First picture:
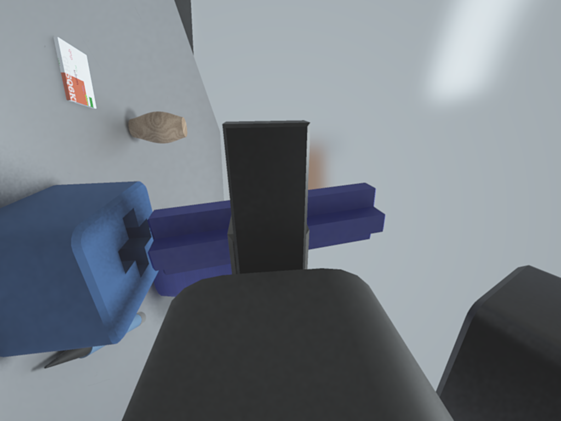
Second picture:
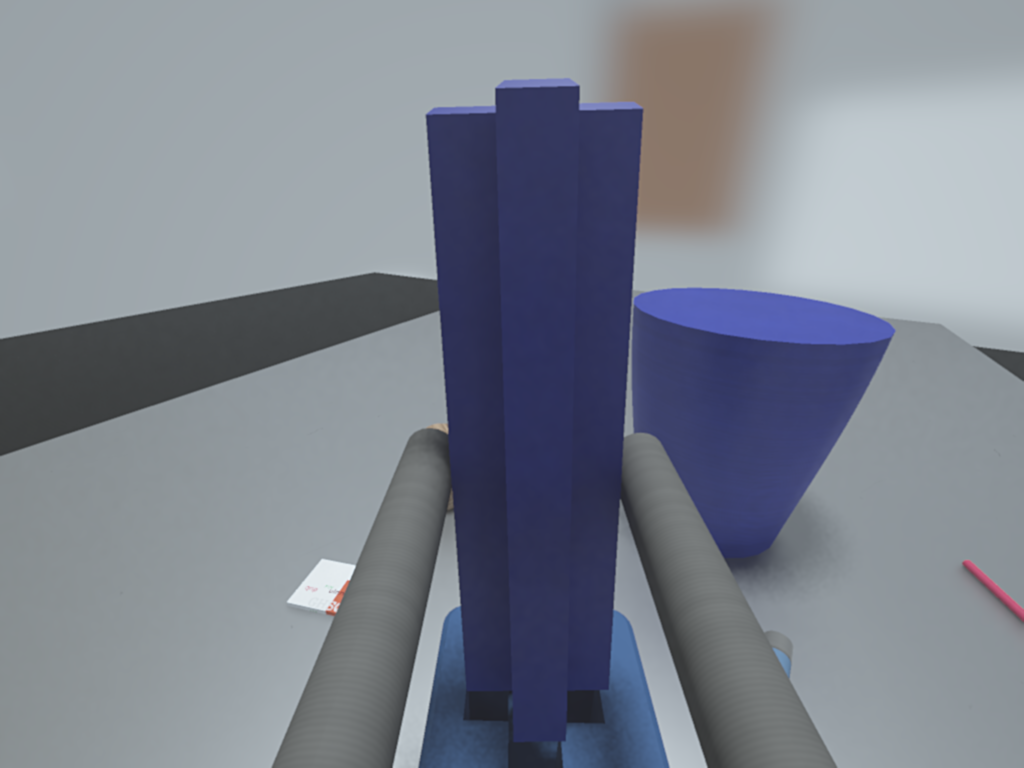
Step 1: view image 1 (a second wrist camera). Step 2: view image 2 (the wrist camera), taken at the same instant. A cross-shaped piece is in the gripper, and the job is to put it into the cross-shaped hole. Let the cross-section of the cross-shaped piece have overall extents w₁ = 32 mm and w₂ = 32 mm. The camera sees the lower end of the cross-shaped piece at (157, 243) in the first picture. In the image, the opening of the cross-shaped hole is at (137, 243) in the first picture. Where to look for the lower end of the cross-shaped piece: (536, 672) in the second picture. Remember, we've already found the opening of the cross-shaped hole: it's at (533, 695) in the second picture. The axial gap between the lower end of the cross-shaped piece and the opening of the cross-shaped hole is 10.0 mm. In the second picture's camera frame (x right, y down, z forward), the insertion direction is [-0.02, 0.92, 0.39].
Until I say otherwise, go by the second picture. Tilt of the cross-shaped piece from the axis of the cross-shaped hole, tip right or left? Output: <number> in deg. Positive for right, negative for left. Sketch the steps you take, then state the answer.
Tip at (536, 672)
50 mm back along its center line: (535, 486)
If it were straight, that would be at (547, 500)
The difference has a component of 13.4 px left
At about 5.07 px/mm, that's 13.4 / 5.07 = 2.6 mm
Its tail end leans asin(2.6 / 50) = 3° that way, so its tip points right
=> +3

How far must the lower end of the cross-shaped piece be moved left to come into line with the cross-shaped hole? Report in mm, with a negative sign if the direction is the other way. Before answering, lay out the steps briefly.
Tip at (536, 672), cross-shaped hole at (533, 695)
Gap along the axis ≈ 10.0 mm
Pushed straight in, it lands at (534, 699)
Its miss has a component of 1.8 px right
Scale that way ≈ 4.08 px/mm
Offset = 1.8 / 4.08 = 0.4 mm
=> +0.4

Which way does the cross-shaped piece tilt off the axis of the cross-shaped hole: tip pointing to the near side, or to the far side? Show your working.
If it were straight, the cross-shaped piece would be seen about 34° from end-on
It's seen about 39° from end-on
Its tail end leans 39 - 34 = 5° to the far side, so its tip points to the near side
=> near side

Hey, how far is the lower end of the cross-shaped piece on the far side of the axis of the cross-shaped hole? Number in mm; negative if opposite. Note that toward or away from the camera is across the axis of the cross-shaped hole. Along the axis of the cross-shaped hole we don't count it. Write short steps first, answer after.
The second picture: tip at (536, 672), cross-shaped hole at (533, 695)
The first picture: tip at (157, 243), cross-shaped hole at (137, 243)
Let g be the gap along the axis, d the offset away from the second picture's camera, and s the offset to the right in the second picture
s ≈ 0.4 mm
In the second picture it looks 4.5 mm out along the axis: 0.53 g + 0.85 d = 4.5
In the first picture it looks 8.8 mm out along the axis: 0.91 g + 0.37 d + 0.16 s = 8.8
Solving: g = 10.0 mm, d = -0.9 mm
=> -0.9
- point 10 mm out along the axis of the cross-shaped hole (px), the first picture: (158, 241)
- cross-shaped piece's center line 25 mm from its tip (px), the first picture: (208, 235)
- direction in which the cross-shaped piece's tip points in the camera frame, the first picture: [-0.97, 0.14, -0.18]
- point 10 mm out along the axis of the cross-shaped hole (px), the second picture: (534, 668)
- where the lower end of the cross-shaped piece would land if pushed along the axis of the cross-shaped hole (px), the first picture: (136, 244)
